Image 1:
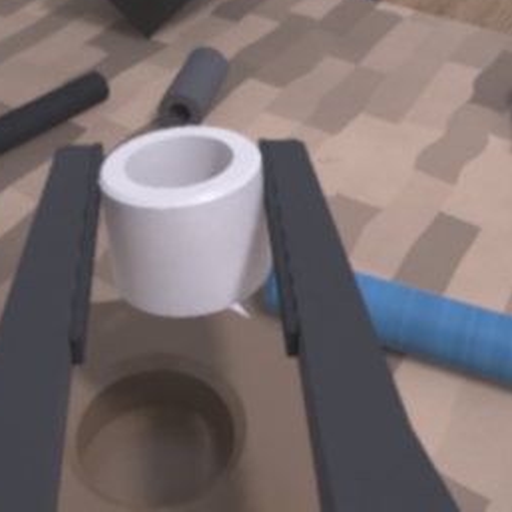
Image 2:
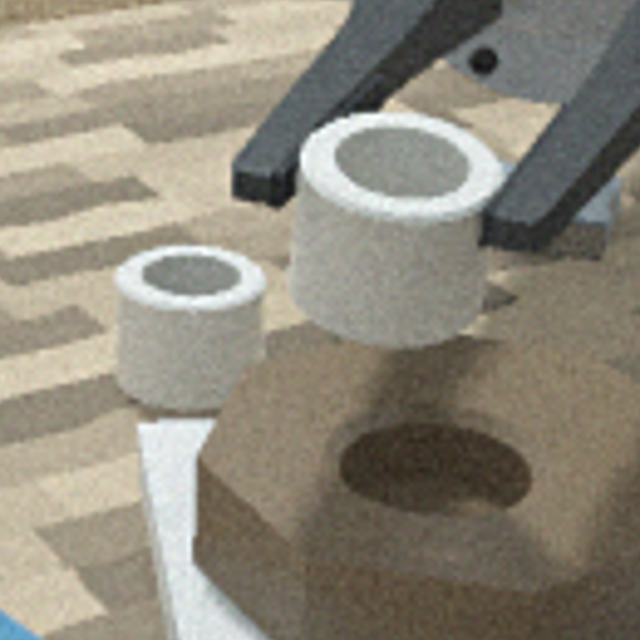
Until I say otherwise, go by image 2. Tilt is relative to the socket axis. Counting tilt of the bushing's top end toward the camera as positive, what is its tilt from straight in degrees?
10°

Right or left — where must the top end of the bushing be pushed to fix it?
It must be pushed to the left.

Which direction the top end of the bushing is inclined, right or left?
It is inclined to the right.

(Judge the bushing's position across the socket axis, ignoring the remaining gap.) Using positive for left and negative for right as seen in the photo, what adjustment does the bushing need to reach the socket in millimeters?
-8.2 mm

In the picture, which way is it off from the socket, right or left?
left

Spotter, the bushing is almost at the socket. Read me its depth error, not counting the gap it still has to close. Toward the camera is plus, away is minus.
+5.2 mm

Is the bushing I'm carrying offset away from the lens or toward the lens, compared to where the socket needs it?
It's offset toward the lens.
